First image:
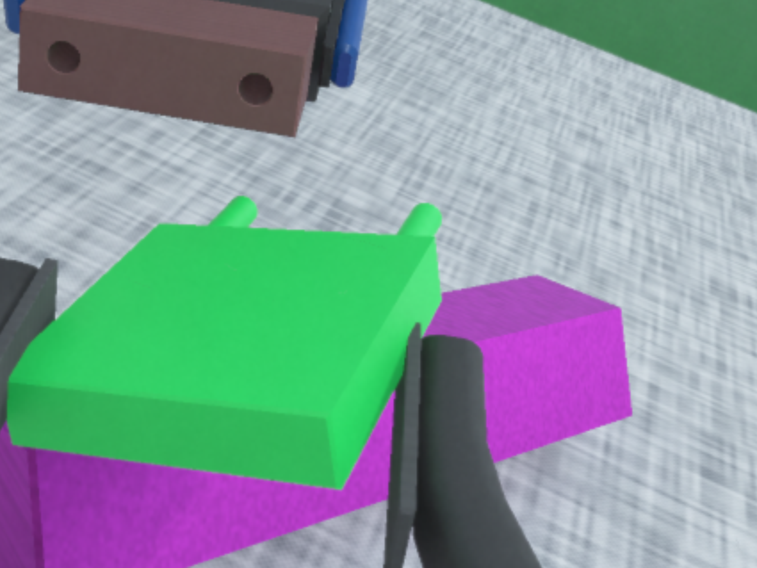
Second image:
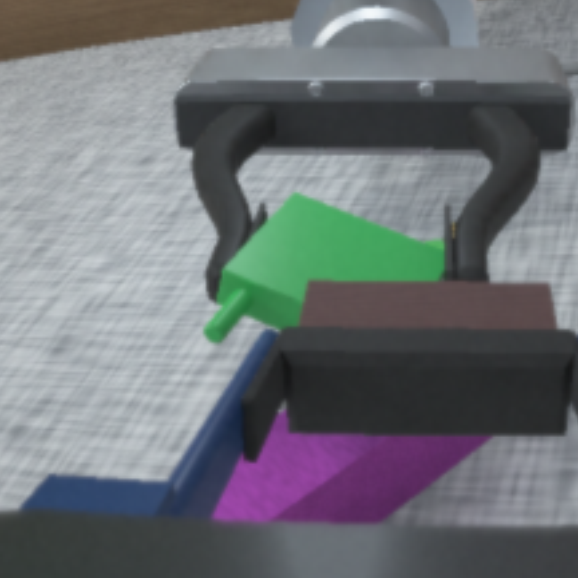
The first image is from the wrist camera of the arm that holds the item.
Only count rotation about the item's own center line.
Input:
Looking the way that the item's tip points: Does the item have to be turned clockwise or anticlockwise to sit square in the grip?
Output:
Clockwise
